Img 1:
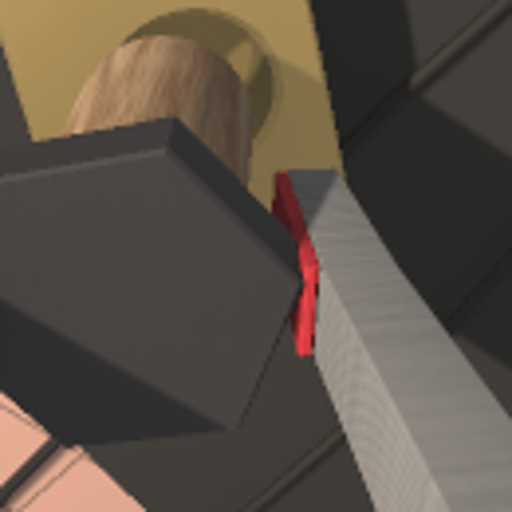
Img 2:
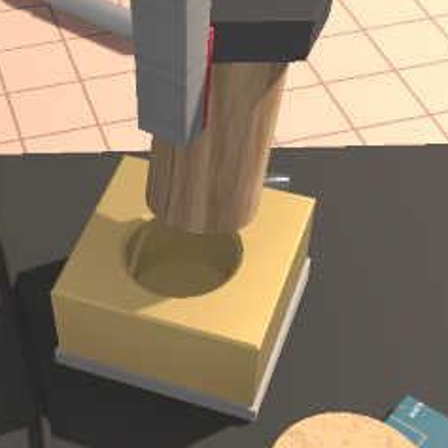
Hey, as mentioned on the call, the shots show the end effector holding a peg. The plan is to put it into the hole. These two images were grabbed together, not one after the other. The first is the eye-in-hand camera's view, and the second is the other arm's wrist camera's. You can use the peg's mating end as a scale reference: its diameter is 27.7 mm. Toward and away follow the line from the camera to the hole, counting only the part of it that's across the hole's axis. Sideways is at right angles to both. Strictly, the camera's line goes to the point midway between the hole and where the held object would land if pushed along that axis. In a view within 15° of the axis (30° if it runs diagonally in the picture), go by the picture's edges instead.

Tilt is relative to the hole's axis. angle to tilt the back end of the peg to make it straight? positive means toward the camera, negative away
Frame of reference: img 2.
+11°
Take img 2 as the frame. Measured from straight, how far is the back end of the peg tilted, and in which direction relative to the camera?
11°, away from the camera
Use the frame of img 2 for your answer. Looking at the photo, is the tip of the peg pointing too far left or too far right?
It's pointing too far left.
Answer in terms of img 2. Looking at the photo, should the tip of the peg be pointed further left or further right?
It should be pointed further right.
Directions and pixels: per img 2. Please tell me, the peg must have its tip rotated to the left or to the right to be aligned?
To the right.
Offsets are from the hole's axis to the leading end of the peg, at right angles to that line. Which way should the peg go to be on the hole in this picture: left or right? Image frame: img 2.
left
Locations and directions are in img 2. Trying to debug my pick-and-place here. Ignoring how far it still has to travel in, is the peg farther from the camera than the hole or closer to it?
Farther
